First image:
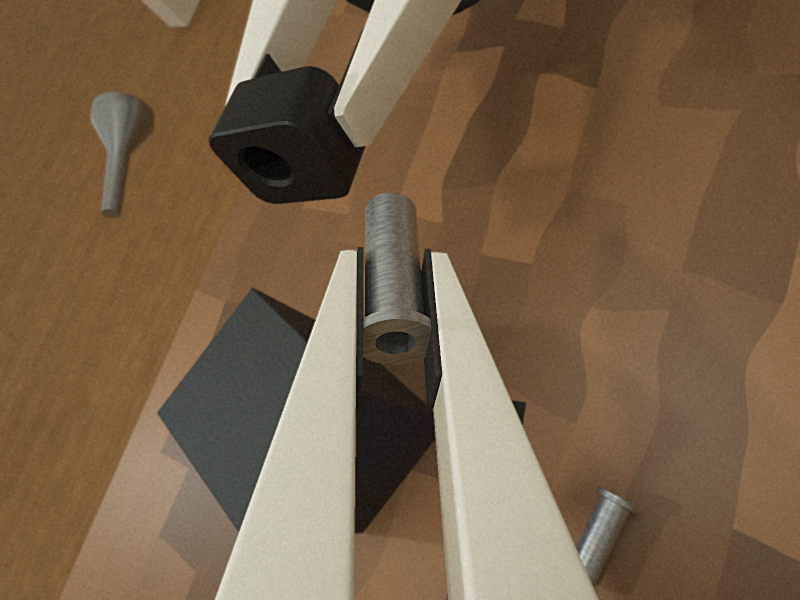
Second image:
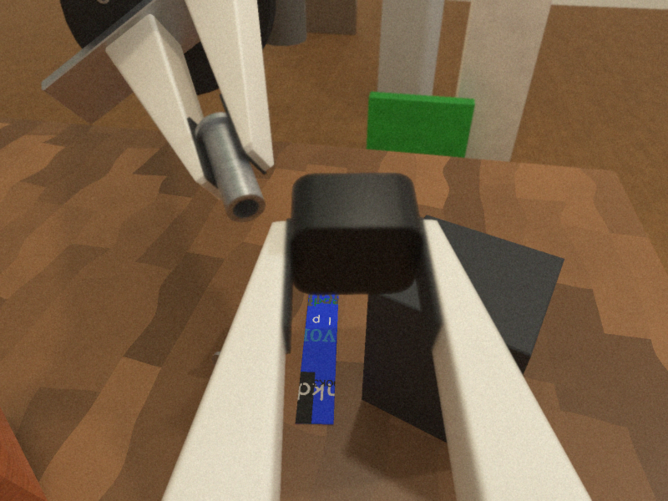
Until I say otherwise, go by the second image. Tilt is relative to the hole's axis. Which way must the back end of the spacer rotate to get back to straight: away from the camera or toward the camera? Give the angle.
Away from the camera, 2°
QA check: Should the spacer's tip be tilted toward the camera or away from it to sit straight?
The tip should be tilted 2° toward the camera.
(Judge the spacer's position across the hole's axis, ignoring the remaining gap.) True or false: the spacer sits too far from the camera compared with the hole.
True
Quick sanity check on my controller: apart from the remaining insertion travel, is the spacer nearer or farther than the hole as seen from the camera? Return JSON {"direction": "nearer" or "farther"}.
{"direction": "farther"}
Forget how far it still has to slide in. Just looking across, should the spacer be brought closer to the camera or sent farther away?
closer
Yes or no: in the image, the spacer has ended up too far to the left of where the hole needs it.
Yes
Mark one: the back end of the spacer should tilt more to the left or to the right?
right
